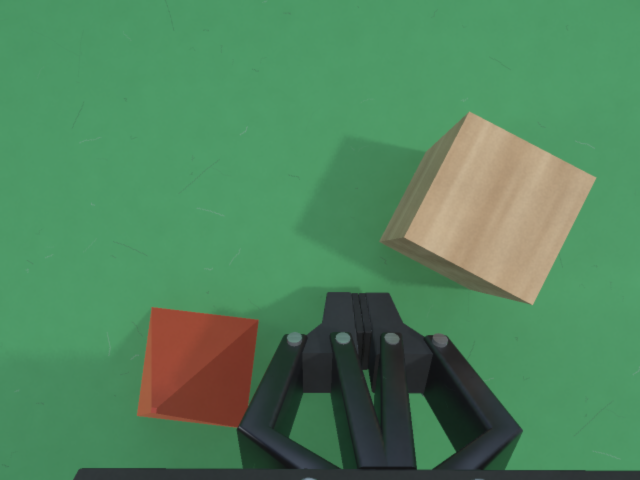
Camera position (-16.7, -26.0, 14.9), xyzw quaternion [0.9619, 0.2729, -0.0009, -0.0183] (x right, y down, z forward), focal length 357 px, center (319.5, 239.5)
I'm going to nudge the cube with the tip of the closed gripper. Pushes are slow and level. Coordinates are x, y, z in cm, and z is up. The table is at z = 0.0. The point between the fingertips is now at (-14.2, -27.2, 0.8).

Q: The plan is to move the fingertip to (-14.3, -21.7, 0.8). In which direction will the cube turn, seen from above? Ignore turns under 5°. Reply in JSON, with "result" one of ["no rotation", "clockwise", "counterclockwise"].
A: {"result": "clockwise"}
